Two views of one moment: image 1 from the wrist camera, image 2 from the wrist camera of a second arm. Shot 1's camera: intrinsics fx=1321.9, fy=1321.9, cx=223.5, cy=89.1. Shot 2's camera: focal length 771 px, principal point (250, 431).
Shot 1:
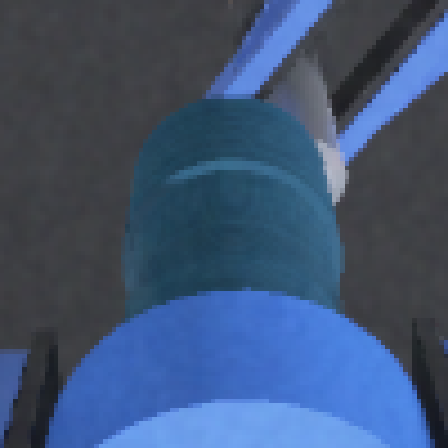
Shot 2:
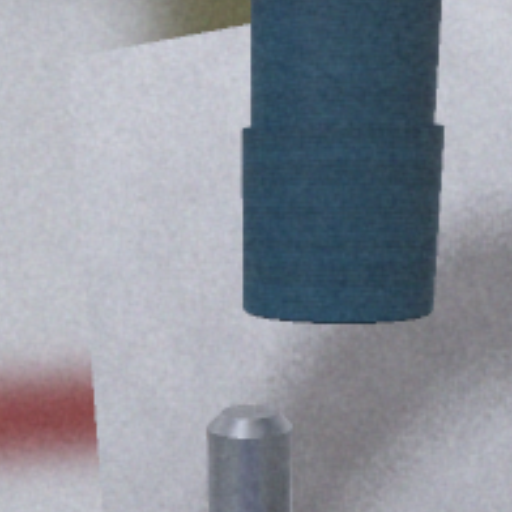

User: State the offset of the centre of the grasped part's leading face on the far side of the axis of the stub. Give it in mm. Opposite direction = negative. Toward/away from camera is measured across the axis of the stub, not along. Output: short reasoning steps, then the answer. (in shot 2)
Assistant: Shot 2: leading end at (336, 310), stub at (249, 411)
Shot 1: leading end at (230, 186), stub at (306, 183)
Let g be the gap along the axis, d the offset away from shot 2's camera, and s the offset to the right in shot 2
s ≈ 9.3 mm
In shot 2 it looks 10.8 mm out along the axis: 0.97 g + 0.26 d - 0.01 s = 10.8
In shot 1 it looks -7.9 mm across the axis (right is positive): -0.79 d - 0.62 s = -7.9
Solving: g = 10.5 mm, d = 2.7 mm
Final answer: +2.7
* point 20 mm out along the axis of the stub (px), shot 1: (319, 261)
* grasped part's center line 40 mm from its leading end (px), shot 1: (236, 389)
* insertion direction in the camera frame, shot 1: [-0.01, -0.32, 0.95]
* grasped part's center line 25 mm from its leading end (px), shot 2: (343, 54)
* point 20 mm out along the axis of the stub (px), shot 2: (248, 220)
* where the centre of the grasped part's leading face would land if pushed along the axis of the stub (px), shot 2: (334, 406)
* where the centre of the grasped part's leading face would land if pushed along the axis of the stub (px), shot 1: (229, 149)
